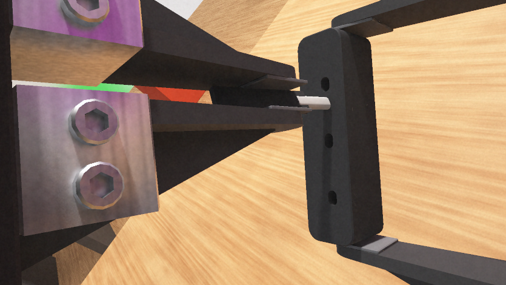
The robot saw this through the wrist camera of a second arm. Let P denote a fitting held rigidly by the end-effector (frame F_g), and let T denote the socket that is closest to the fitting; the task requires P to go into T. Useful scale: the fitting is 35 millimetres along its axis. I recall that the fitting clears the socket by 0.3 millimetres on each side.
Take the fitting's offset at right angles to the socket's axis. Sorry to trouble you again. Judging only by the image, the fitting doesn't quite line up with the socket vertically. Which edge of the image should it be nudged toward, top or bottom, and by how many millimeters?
Top, 5.2 mm
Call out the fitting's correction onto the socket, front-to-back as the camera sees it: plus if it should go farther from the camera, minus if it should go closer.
+1.8 mm
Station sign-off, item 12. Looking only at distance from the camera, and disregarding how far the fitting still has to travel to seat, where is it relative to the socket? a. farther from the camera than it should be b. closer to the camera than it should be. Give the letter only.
b
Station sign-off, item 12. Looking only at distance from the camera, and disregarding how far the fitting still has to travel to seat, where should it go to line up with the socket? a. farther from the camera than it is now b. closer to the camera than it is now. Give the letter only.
a
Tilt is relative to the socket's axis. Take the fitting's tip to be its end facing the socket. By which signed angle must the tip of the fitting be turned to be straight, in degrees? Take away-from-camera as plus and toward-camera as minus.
+8°
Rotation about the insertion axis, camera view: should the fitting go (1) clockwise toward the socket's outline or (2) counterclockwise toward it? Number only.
1
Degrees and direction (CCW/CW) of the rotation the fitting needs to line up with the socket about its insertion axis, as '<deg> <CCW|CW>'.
23 CW
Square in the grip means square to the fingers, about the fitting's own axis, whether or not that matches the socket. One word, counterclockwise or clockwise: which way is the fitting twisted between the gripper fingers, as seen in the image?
counterclockwise
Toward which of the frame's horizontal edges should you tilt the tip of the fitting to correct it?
Toward the bottom edge
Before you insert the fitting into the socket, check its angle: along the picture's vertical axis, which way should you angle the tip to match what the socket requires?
Down
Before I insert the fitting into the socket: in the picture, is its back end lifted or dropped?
Dropped
